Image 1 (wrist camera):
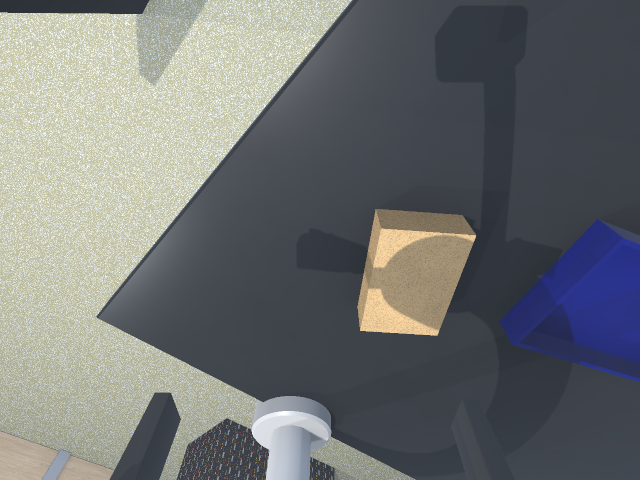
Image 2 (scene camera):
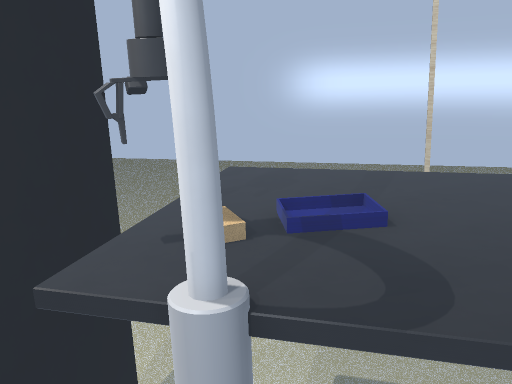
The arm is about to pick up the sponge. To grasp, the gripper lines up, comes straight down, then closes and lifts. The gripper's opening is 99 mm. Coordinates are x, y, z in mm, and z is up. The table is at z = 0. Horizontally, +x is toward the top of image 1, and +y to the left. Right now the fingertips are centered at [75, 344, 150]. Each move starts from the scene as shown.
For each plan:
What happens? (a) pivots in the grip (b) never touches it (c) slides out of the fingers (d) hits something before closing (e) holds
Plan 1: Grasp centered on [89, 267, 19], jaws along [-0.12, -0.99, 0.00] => b
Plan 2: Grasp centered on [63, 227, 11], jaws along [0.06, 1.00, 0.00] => d
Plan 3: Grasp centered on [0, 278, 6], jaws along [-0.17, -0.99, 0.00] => e
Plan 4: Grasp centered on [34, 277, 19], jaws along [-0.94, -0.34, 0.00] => d
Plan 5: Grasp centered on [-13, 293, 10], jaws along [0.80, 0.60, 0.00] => c
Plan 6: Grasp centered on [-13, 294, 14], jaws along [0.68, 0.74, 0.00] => c
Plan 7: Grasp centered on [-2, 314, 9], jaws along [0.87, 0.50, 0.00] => c
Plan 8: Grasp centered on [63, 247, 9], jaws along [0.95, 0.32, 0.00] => c
